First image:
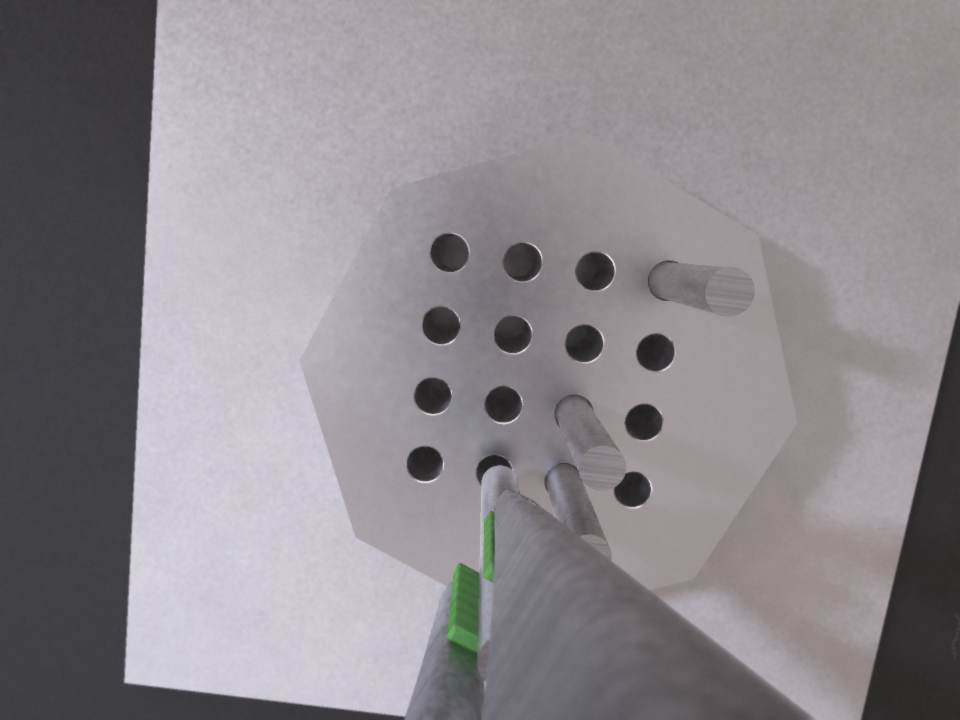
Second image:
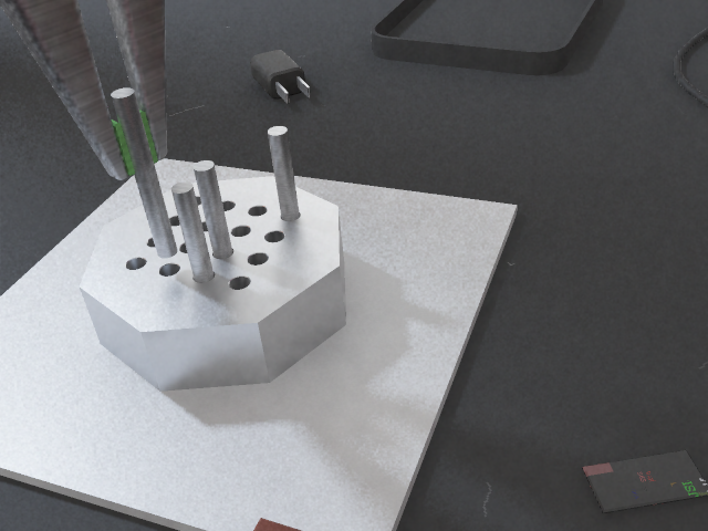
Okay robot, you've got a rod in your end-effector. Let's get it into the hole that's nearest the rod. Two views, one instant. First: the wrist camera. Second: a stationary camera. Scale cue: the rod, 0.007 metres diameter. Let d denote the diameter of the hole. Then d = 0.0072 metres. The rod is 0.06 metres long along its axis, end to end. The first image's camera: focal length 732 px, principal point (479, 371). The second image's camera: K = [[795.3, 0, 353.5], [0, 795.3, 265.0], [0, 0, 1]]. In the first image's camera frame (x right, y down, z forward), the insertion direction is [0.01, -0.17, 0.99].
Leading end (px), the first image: (499, 483)
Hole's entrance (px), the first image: (494, 473)
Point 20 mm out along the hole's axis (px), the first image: (495, 508)
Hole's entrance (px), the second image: (169, 269)
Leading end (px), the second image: (167, 252)
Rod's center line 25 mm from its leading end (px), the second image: (150, 190)
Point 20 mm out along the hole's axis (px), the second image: (156, 222)
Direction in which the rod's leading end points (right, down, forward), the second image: [0.08, 0.79, 0.61]
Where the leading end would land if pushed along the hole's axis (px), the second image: (172, 269)
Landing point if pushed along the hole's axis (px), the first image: (499, 471)

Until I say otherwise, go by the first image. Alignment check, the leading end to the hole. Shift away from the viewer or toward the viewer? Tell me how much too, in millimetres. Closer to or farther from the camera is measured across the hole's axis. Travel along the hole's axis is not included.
0 mm

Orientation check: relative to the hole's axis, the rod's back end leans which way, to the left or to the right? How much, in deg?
0 degrees
